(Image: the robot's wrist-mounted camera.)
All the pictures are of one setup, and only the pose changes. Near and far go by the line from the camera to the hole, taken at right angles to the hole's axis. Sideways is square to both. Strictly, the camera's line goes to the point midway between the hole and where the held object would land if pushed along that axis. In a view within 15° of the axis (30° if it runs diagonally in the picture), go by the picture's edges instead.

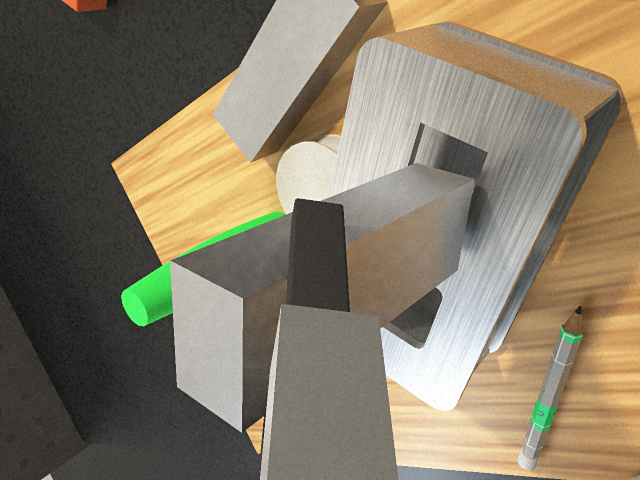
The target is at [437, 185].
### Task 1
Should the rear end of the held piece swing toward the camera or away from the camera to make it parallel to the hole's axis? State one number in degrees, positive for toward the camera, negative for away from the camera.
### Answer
-3
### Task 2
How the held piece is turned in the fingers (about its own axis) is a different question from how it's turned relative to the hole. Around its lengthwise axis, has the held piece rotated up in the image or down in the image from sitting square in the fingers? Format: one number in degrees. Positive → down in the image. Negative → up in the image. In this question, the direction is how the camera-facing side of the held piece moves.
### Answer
-11
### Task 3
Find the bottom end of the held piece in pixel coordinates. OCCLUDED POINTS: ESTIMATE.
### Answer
[436, 217]

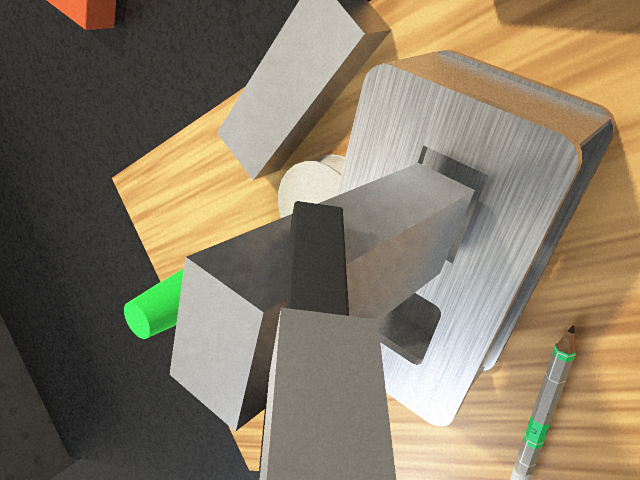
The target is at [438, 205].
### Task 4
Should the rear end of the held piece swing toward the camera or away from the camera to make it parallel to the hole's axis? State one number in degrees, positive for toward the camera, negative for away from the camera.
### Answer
-3
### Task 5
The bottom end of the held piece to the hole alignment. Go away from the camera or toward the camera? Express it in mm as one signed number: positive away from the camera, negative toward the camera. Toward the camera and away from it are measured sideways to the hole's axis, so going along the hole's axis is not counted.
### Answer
0
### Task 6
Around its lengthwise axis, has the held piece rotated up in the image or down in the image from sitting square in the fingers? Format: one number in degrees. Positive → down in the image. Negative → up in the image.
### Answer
0
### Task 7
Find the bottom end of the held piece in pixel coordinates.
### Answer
[429, 219]

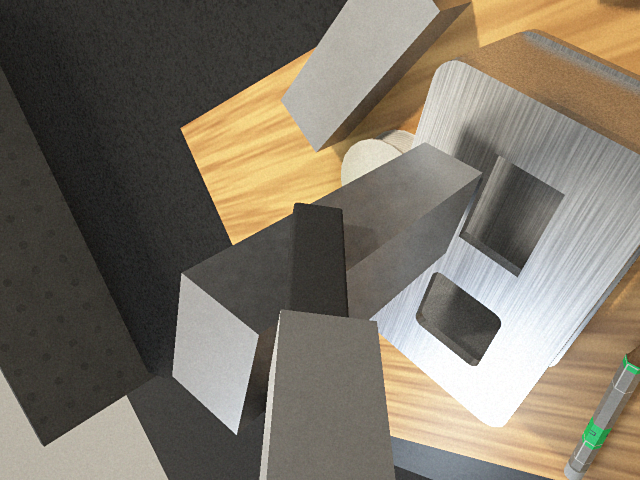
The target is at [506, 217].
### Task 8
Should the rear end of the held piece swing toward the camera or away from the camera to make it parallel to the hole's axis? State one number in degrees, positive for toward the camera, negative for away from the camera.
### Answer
-9
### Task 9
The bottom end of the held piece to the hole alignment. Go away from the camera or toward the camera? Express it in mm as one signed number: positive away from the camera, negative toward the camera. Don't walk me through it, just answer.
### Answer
-11
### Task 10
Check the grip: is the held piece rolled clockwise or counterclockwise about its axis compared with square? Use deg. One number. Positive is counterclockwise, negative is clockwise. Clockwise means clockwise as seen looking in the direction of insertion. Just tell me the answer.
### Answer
-4
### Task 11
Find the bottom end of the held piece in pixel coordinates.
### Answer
[435, 199]
